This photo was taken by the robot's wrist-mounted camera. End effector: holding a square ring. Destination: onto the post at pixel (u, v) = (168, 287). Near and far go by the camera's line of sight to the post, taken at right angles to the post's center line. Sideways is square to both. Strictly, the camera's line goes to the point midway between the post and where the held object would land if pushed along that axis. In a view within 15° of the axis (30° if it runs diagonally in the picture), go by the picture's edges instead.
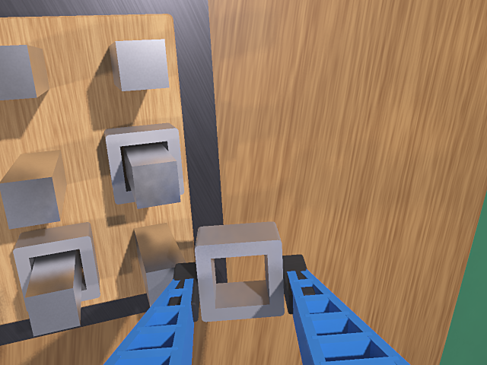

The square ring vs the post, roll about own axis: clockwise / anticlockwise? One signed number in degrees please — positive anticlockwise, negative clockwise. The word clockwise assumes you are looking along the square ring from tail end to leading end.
0
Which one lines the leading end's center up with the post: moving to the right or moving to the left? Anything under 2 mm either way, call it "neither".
Left
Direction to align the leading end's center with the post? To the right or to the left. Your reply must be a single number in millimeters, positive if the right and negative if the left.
-33.1
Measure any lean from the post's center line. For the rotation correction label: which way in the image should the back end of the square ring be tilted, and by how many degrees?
Right, 16°
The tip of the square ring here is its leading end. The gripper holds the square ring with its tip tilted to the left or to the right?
The tip is tilted to the right.
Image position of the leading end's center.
(239, 259)
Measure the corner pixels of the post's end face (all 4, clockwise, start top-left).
(145, 273), (187, 264), (190, 300), (150, 309)
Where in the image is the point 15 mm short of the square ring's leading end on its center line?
(240, 275)
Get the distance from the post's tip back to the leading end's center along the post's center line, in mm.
6.6
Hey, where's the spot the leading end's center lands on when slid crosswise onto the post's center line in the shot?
(171, 294)
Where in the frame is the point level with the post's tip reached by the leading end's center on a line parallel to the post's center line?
(234, 253)
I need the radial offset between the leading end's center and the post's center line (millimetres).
33.2
